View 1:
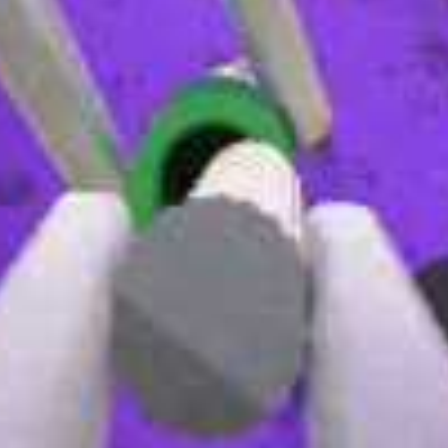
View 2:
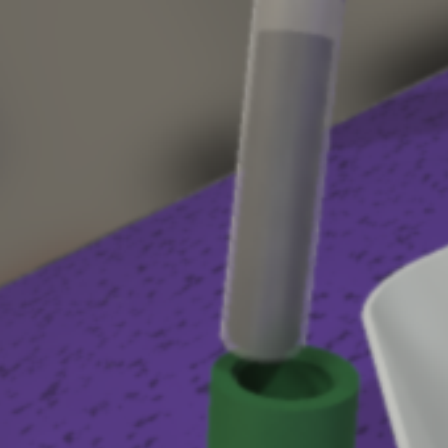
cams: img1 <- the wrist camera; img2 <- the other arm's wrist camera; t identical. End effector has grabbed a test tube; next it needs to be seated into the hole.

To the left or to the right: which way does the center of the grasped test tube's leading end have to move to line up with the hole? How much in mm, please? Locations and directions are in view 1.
left, 4.4 mm

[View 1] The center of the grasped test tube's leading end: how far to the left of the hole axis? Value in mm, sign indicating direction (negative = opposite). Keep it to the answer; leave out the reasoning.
-4.4

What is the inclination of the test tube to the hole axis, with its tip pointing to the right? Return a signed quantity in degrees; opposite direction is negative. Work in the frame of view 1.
3

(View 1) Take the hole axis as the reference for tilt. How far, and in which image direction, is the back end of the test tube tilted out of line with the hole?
3° to the left
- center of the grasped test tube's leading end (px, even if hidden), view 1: (250, 197)
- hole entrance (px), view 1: (214, 188)
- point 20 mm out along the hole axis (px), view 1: (213, 208)
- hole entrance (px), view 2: (285, 373)
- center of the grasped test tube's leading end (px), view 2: (262, 344)
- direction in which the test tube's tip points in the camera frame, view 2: [-0.11, 0.98, 0.15]
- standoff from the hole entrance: 3.0 mm
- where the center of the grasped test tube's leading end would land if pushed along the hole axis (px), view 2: (261, 364)
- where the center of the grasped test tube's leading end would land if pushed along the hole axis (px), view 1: (250, 194)
